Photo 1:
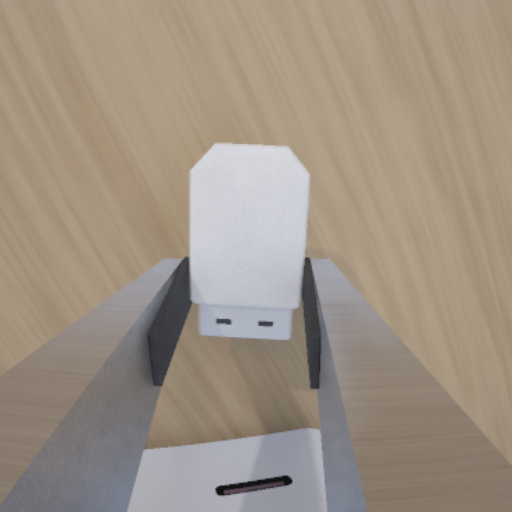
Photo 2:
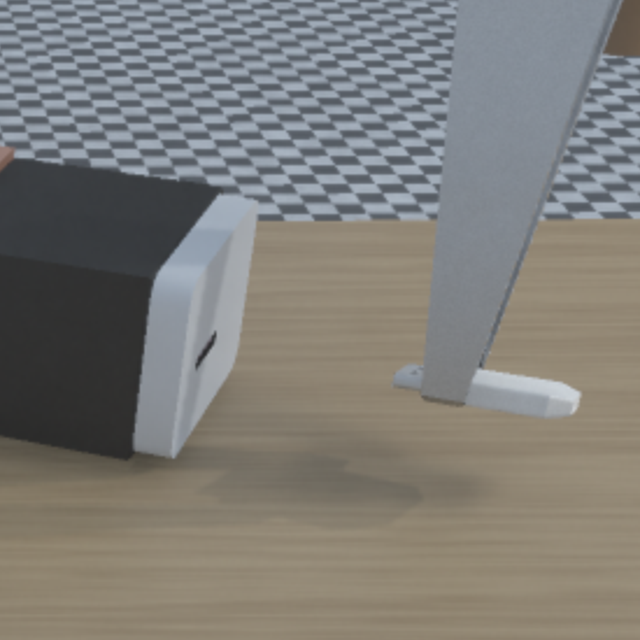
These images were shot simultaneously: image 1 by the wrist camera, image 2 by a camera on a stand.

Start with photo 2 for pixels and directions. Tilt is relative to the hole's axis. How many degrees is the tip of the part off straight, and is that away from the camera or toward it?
3°, away from the camera

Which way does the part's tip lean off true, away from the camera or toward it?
Away

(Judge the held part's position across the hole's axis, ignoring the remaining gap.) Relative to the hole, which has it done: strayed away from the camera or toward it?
away

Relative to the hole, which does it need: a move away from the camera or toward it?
toward

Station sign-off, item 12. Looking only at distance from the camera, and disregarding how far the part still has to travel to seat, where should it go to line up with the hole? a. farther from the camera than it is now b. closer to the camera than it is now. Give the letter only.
b

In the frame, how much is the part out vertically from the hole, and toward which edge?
2 mm, toward the top edge

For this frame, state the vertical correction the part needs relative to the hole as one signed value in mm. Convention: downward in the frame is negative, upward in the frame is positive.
-2 mm

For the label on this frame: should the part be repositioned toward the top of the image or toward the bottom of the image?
Bottom
